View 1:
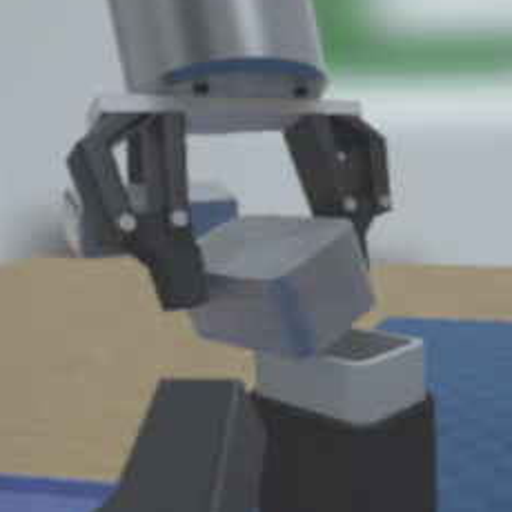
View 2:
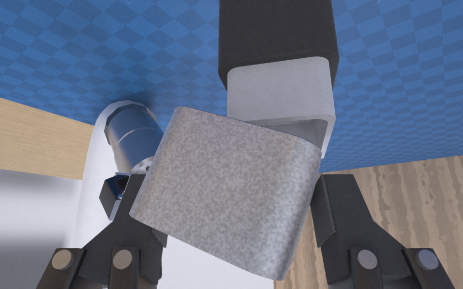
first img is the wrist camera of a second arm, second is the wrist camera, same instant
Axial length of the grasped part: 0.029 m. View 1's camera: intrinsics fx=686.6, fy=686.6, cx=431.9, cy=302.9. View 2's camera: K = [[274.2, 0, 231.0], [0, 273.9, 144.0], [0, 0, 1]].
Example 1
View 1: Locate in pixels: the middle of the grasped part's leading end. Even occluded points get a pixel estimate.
[285, 316]
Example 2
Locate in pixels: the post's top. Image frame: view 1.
[337, 340]
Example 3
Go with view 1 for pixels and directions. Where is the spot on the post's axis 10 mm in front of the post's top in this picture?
[335, 312]
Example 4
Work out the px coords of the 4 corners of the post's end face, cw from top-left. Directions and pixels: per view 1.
[246, 339], [317, 319], [430, 341], [362, 366]
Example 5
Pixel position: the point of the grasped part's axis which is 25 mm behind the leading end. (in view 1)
[259, 254]
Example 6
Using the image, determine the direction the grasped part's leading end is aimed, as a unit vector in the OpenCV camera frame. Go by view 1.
[0.24, 0.84, 0.49]
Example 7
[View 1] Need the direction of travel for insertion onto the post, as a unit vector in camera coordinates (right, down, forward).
[0.02, 0.97, 0.22]
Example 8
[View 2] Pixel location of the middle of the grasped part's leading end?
[258, 154]
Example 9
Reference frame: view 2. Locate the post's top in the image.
[283, 145]
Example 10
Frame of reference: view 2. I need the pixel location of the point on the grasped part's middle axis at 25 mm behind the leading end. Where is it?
[232, 227]
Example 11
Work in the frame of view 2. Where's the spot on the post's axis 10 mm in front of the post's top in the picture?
[285, 170]
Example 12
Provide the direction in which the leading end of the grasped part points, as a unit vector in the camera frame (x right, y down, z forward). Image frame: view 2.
[0.35, -0.91, 0.20]
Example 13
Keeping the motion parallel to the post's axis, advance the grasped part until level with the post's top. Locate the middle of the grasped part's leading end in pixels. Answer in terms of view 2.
[257, 132]
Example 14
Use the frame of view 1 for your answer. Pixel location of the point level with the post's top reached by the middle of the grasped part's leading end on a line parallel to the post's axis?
[287, 338]
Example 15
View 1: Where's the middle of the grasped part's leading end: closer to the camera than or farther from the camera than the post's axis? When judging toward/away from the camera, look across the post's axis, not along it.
farther
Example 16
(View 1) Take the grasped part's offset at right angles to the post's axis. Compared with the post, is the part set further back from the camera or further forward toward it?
Further back
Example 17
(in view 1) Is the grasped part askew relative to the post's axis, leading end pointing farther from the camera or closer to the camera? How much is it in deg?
farther, 15 degrees
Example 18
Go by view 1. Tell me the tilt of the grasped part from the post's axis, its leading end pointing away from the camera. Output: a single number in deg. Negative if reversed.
+15
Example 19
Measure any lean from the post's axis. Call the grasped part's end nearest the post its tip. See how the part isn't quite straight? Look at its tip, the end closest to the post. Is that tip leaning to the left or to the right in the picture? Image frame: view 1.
Right
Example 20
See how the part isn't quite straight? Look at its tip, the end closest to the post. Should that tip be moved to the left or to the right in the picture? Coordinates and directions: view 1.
Left
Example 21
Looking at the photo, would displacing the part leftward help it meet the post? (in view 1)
No
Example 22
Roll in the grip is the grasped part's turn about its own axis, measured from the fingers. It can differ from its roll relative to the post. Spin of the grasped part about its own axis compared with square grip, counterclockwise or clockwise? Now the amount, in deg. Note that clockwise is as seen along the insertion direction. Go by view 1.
counterclockwise, 16 degrees
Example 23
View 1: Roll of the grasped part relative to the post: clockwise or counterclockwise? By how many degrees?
counterclockwise, 1 degree
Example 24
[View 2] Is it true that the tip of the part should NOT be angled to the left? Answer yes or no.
no
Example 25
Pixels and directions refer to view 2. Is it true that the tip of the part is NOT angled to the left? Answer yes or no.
yes
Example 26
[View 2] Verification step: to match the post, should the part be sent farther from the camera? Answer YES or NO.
YES
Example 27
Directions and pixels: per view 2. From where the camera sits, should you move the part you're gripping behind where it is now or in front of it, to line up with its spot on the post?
Behind
